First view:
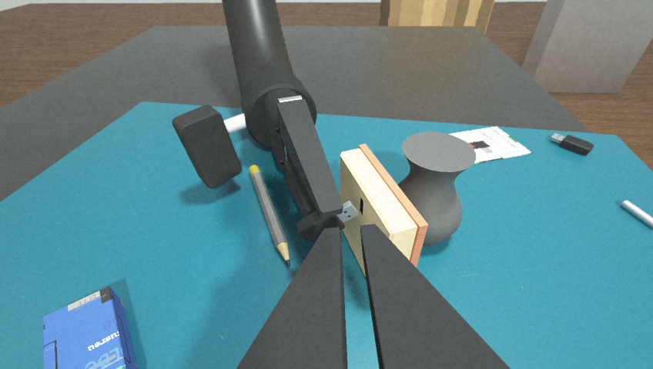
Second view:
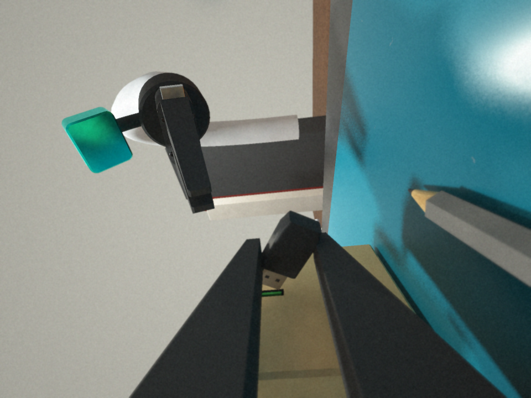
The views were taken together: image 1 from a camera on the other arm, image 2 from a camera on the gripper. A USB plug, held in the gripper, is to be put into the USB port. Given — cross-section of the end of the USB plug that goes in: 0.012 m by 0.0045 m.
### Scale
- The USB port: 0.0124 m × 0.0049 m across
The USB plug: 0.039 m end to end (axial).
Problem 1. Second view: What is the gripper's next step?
Swing the USB plug's rear end 28° left and 14° farther from the camera, pivoting on its tip. Move the USB plug 0.0010 m right and 0.0009 m closer to the camera. Then push it straight in.

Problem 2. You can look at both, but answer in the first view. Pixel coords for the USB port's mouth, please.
(361,206)

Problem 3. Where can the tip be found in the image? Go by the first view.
(354,207)

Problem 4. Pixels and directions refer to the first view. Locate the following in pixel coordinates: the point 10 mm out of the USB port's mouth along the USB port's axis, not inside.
(347,209)

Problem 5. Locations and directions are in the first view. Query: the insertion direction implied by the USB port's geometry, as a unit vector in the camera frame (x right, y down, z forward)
[0.95, -0.21, 0.23]

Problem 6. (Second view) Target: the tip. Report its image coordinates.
(267,282)

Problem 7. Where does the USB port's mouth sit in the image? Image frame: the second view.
(271,293)

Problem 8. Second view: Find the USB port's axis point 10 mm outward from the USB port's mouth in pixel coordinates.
(269,275)

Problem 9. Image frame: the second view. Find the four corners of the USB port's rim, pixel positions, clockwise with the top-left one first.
(258,290), (283,288), (284,295), (258,297)

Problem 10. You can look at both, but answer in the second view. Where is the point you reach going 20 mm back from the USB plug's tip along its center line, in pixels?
(285,253)

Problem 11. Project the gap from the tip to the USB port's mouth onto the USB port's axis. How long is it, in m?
0.0055 m

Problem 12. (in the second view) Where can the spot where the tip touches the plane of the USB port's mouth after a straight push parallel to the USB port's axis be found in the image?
(268,292)

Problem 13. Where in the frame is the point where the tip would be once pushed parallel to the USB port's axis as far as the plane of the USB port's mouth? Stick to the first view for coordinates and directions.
(362,205)
